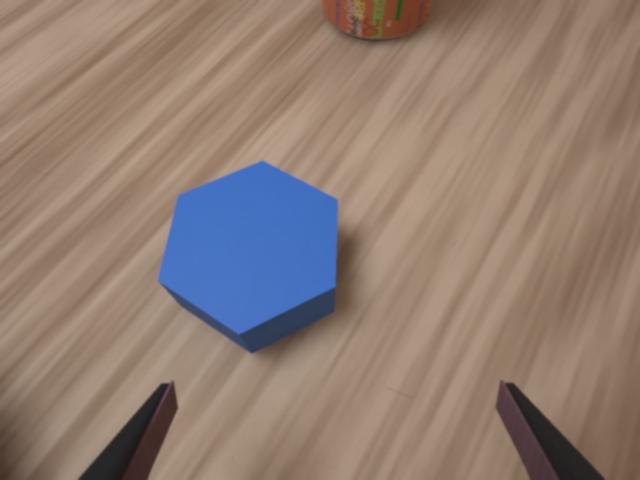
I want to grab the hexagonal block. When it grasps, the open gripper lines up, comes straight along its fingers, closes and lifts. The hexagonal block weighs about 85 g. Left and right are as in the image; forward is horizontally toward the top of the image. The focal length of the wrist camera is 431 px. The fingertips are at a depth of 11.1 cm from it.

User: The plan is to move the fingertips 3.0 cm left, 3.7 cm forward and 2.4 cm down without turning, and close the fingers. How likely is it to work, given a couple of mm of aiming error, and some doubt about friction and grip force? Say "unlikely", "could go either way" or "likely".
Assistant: unlikely
